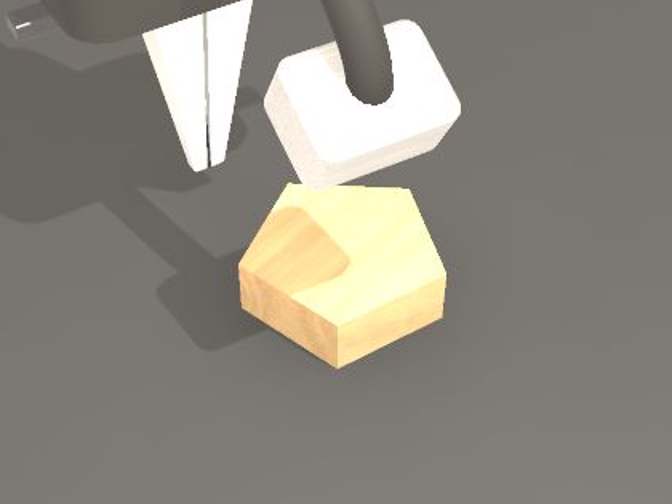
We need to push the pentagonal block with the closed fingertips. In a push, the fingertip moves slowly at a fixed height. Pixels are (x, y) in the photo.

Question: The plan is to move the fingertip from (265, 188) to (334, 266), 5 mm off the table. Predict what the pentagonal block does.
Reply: It slides along with almost no turn.
